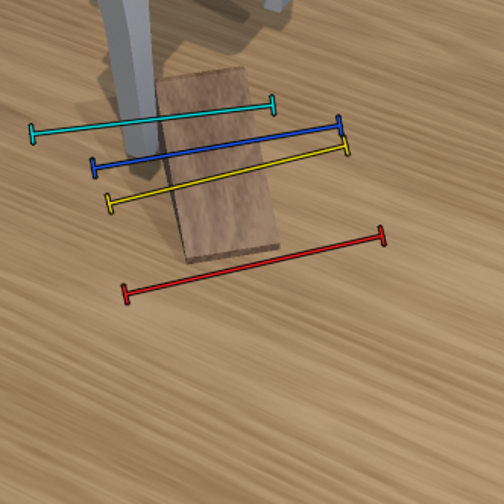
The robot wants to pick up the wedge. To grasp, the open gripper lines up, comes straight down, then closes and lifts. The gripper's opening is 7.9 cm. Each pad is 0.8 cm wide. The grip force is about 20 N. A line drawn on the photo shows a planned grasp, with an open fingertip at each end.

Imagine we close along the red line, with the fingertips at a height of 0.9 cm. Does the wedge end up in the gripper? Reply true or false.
false
